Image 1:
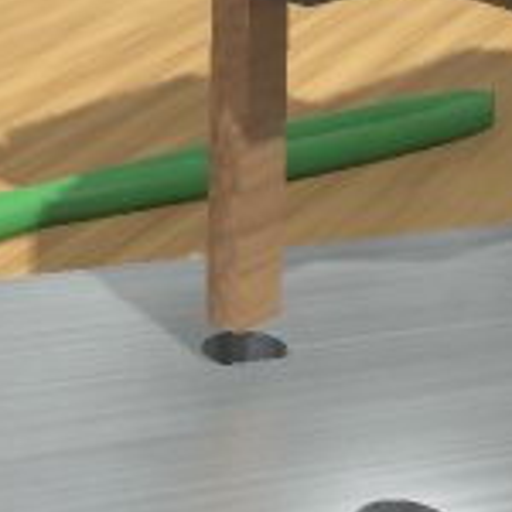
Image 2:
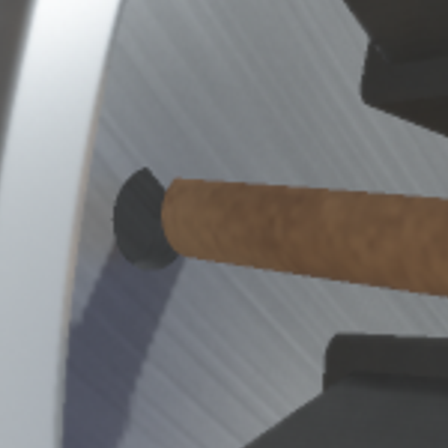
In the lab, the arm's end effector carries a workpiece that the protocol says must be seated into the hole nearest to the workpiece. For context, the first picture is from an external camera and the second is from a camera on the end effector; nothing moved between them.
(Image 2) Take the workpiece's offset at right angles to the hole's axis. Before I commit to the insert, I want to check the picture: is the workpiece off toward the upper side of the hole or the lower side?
It's off toward the upper side in the picture.
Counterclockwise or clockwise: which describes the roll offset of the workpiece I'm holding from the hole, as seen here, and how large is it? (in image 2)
Counterclockwise, 30.2°.
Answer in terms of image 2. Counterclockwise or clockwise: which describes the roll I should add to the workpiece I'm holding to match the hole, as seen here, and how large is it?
Clockwise, 30.2°.
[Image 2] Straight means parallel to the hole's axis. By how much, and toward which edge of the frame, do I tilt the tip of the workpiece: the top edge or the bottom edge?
3.2° toward the bottom edge
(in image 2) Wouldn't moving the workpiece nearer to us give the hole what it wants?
Yes
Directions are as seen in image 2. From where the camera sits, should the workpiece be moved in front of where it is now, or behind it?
in front
